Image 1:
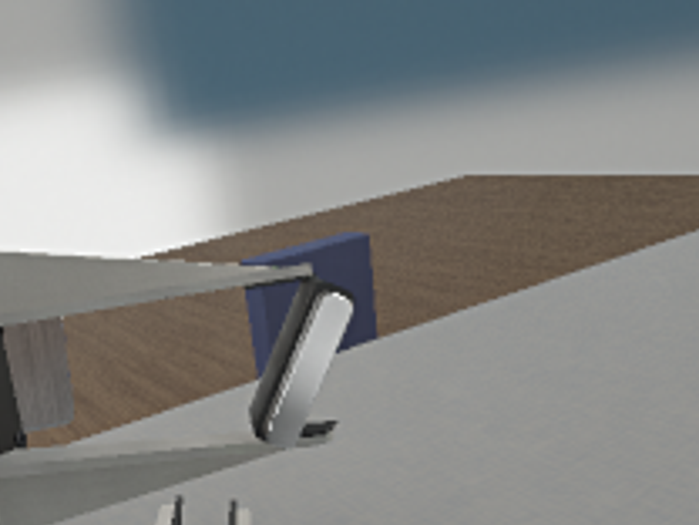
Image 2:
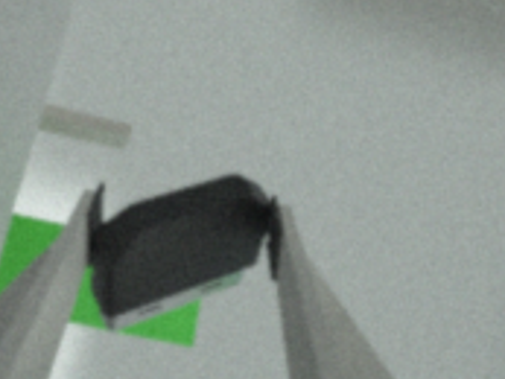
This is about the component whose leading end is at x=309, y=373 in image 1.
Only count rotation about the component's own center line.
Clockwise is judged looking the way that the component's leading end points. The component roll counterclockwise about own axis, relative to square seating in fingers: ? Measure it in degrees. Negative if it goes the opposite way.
31
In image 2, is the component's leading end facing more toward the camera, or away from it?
Away
